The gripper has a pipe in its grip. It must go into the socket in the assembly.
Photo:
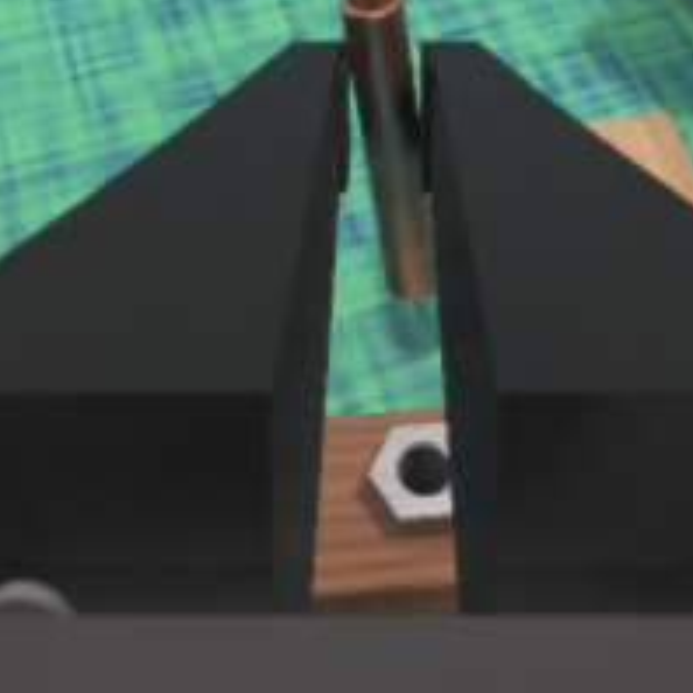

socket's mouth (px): (424, 468)
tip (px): (413, 279)
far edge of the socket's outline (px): (425, 443)
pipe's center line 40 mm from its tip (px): (381, 67)
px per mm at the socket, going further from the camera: 6.0
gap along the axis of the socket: 43.1 mm
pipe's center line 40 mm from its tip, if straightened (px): (417, 100)
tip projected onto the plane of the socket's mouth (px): (409, 425)

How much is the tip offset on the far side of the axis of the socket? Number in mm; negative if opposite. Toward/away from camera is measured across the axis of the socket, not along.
7.3

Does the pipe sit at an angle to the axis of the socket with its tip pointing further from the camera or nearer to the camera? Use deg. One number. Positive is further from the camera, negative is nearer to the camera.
-9

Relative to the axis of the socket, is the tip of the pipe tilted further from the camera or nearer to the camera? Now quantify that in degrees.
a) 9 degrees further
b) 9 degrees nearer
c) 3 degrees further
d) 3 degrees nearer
b

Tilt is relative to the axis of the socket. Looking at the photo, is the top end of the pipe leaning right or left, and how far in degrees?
Left, 7°

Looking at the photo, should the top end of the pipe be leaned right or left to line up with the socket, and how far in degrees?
Right, 7°
